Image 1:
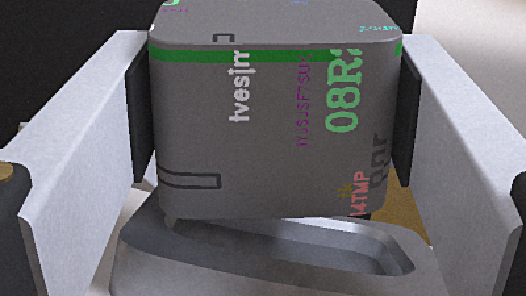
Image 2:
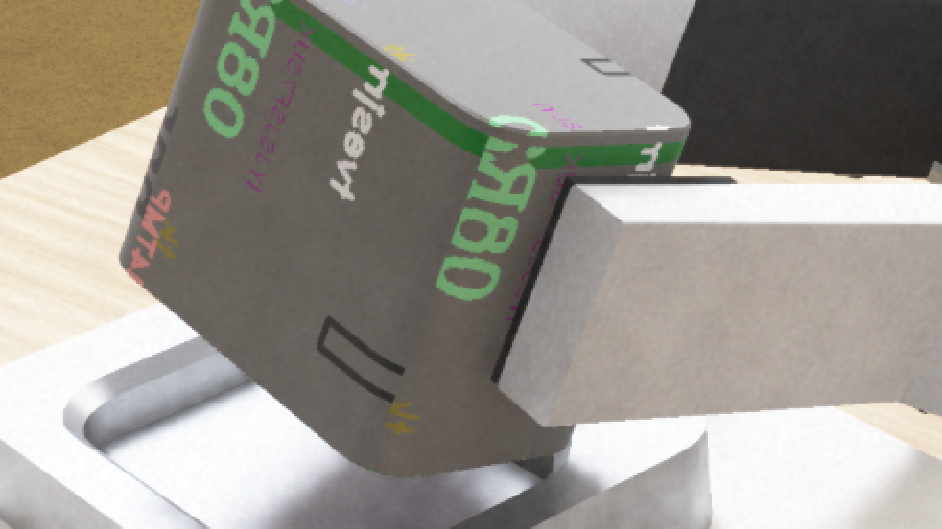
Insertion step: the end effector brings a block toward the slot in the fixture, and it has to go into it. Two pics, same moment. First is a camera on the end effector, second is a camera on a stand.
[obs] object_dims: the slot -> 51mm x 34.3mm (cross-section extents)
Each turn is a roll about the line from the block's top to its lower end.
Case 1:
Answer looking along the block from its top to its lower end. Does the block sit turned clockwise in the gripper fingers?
no
